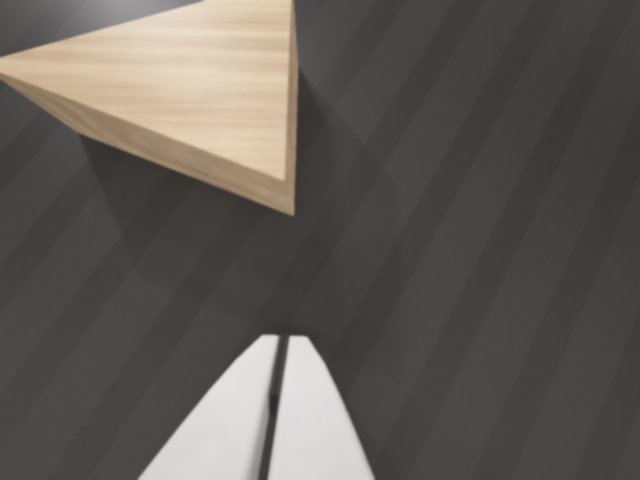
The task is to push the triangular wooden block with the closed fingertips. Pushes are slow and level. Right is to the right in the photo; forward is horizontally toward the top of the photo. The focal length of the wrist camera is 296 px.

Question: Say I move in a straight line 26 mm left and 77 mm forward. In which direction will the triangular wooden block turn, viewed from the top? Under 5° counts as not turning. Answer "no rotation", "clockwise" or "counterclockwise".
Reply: counterclockwise

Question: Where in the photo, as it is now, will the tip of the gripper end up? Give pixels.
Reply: [225, 143]
